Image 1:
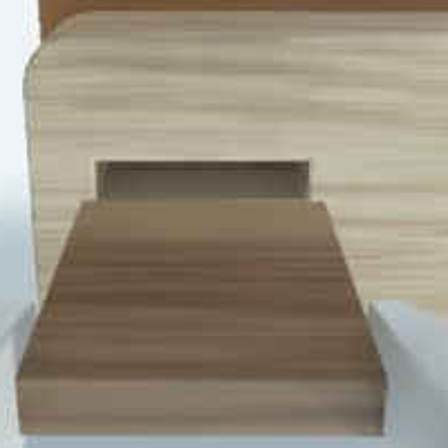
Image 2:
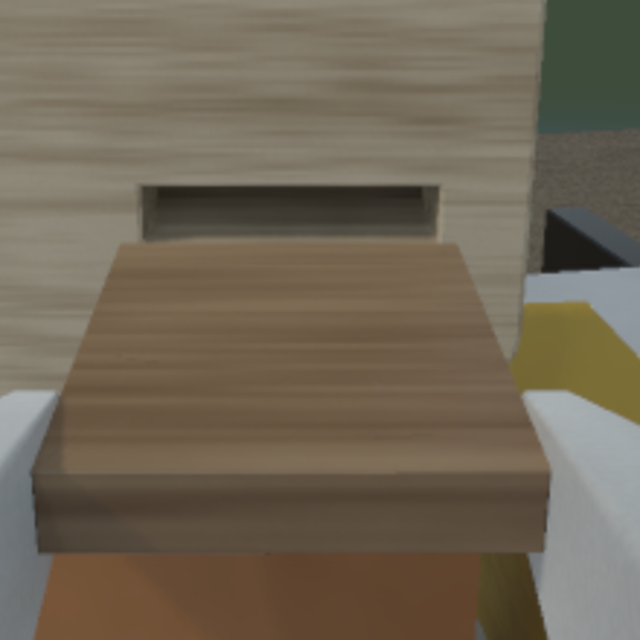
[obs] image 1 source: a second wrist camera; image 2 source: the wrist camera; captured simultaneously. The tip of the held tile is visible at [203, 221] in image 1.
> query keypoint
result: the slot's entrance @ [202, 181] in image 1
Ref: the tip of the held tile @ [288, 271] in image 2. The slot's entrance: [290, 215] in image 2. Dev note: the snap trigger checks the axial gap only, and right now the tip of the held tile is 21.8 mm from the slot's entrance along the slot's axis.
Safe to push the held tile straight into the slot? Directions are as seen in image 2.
Yes. It's lined up and straight, so guide it straight in.
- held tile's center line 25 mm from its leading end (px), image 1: [202, 286]
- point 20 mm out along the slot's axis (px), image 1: [201, 218]
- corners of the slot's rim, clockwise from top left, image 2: [140, 187], [440, 187], [437, 243], [142, 243]
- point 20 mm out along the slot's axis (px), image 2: [290, 265]
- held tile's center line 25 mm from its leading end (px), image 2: [289, 355]
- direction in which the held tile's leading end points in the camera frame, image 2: [-0.01, -0.39, 0.92]
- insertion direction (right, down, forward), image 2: [0.00, -0.39, 0.92]
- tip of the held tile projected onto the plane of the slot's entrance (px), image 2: [288, 216]
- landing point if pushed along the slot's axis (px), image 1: [203, 180]

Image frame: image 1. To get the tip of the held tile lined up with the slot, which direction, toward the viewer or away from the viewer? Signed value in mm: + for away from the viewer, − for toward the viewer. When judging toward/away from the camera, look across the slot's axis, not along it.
0
